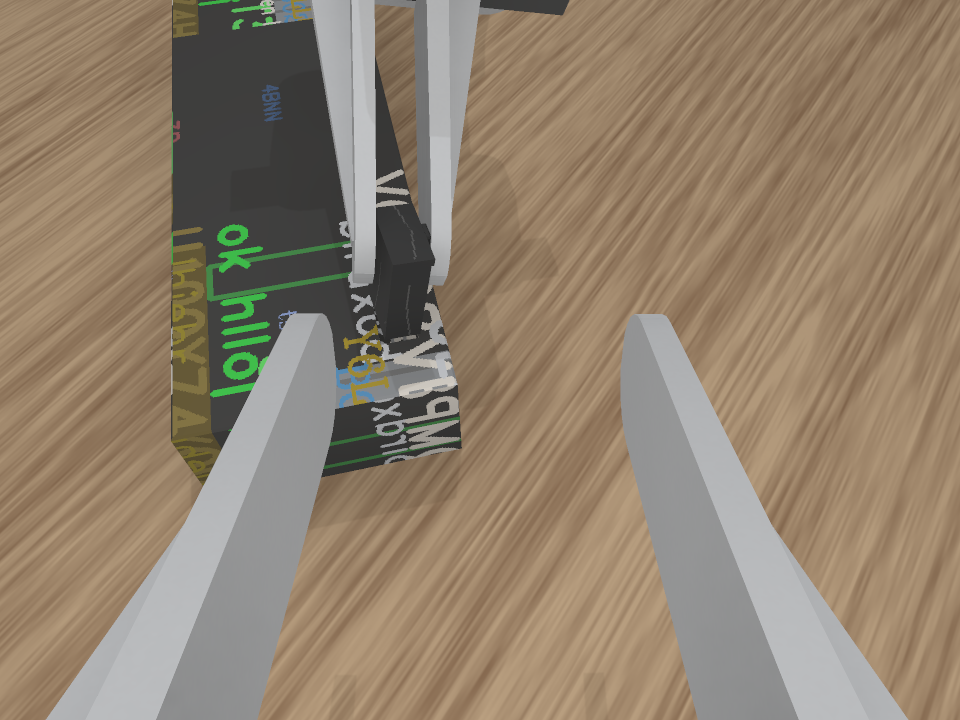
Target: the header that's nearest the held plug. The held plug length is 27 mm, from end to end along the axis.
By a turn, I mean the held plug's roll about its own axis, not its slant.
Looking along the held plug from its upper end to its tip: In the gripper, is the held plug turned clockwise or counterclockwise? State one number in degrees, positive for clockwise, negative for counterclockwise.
-13
